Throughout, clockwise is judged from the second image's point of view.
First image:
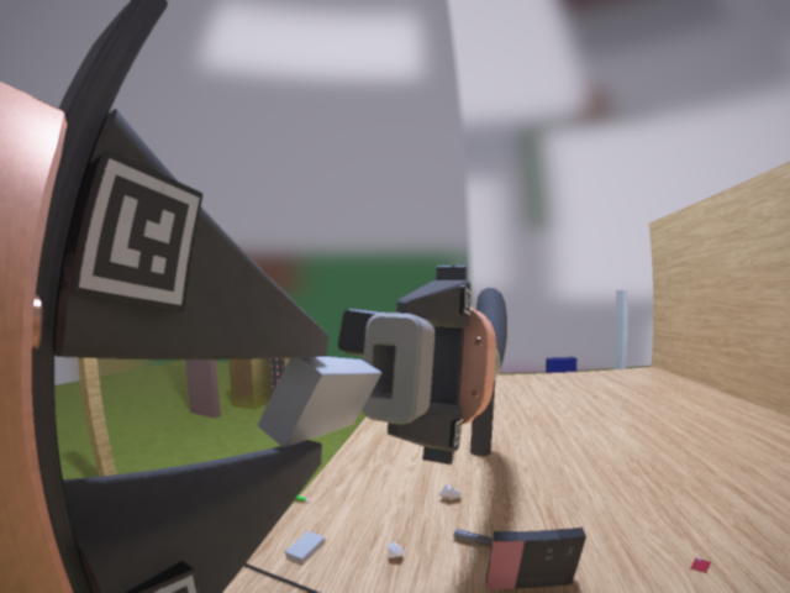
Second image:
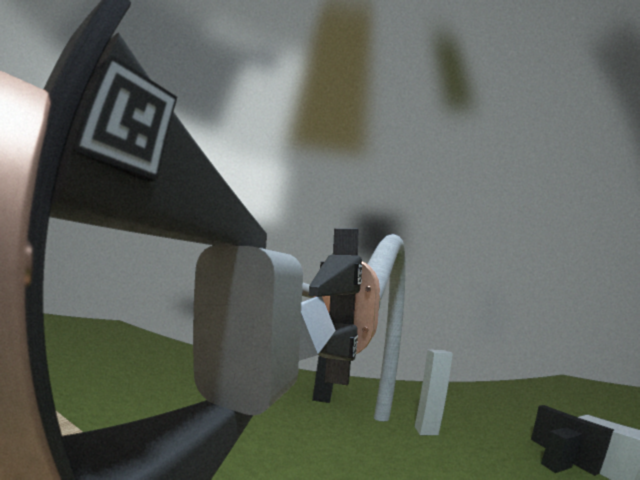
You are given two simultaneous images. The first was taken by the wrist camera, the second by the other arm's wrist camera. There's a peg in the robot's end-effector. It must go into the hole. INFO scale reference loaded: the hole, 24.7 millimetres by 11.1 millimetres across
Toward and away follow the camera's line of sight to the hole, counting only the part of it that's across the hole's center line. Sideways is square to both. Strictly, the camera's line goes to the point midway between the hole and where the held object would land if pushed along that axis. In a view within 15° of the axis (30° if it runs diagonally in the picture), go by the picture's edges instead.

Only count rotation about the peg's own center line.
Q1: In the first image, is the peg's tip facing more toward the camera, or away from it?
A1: Away
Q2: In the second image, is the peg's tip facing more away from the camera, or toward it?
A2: Toward
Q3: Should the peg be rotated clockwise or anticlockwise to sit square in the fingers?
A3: Clockwise
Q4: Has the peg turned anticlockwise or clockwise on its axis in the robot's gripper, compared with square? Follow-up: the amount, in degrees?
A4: Anticlockwise, 25°
